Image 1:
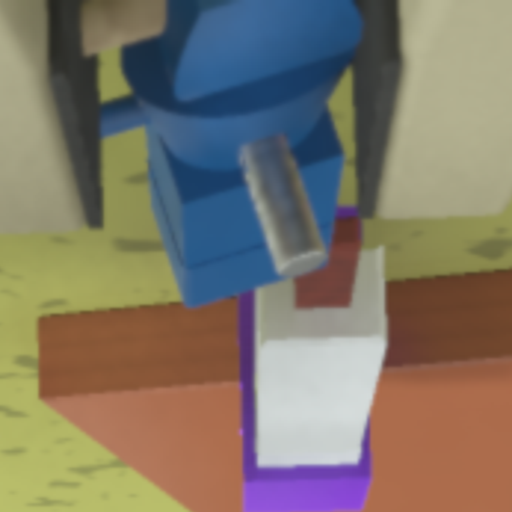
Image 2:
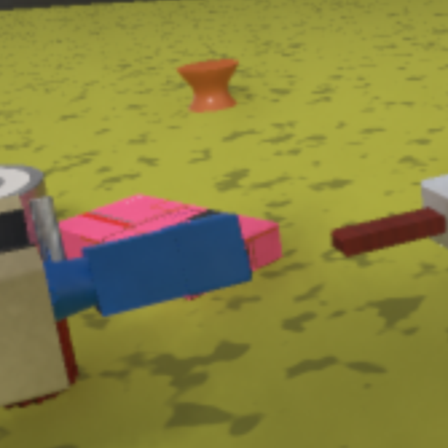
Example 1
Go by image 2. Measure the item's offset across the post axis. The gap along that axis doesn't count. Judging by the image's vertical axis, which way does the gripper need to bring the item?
Down
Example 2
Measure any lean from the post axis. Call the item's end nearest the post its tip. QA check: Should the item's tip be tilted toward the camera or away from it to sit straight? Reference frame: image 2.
The tip should be tilted 2° away from the camera.
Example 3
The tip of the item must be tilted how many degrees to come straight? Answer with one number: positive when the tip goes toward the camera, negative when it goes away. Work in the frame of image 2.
-2°
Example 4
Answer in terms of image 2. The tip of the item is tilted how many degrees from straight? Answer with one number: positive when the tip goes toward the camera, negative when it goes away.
+2°
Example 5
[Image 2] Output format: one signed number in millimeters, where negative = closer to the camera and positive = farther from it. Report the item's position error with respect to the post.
-9.6
